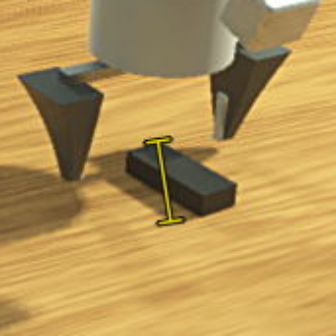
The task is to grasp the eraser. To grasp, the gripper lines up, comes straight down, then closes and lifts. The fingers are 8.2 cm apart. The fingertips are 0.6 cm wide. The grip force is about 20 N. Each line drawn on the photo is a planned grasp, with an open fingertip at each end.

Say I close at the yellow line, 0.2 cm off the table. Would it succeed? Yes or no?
Yes
